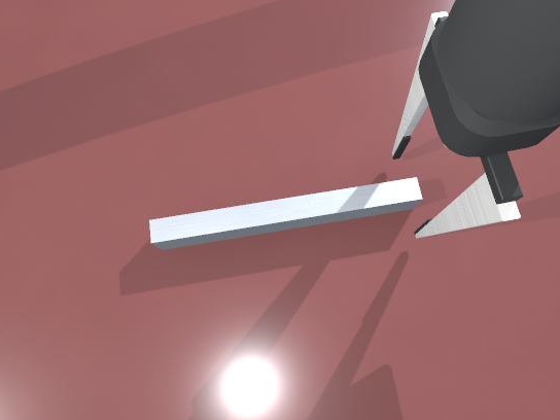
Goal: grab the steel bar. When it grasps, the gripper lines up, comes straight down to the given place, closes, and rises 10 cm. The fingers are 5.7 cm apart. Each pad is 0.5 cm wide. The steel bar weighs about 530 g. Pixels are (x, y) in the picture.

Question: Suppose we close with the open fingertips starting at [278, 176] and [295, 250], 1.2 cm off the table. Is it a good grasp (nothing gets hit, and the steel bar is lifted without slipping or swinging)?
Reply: Yes
